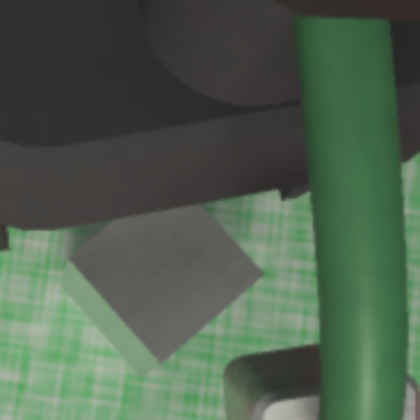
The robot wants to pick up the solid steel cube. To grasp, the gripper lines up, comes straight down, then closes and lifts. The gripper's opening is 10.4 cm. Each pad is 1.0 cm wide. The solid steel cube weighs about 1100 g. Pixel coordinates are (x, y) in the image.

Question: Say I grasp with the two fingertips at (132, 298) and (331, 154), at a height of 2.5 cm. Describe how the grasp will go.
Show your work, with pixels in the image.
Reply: Way in: a finger hits the solid steel cube at (147, 296).
Answer: A finger hits the solid steel cube on the way in.
